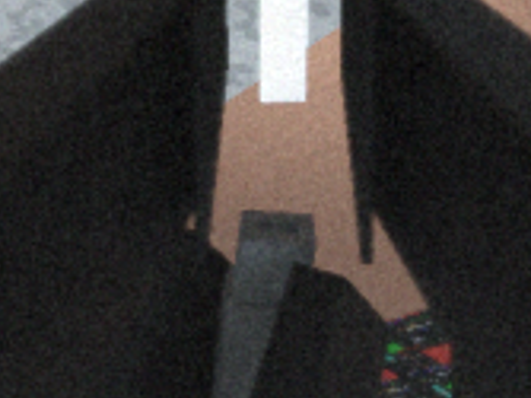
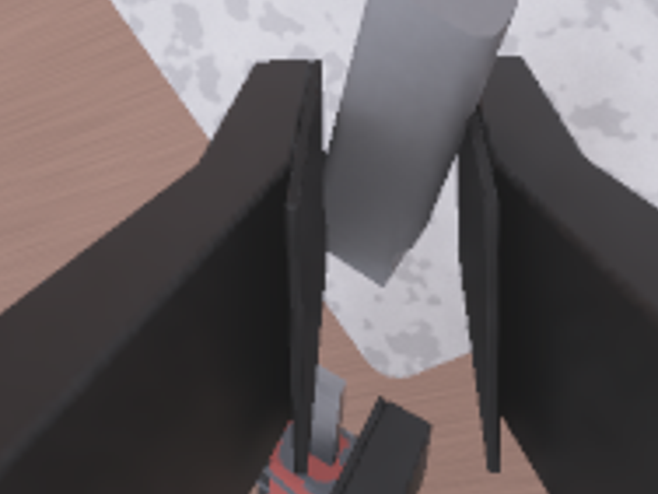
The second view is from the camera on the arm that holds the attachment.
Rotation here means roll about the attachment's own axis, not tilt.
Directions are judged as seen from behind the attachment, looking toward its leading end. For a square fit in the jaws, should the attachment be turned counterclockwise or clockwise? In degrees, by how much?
31.0° counterclockwise

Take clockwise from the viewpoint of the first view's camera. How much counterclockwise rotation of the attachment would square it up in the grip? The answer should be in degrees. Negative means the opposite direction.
-31.0

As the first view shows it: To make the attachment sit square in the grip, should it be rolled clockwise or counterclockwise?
Clockwise

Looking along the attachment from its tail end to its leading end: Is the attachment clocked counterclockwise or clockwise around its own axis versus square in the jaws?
Clockwise
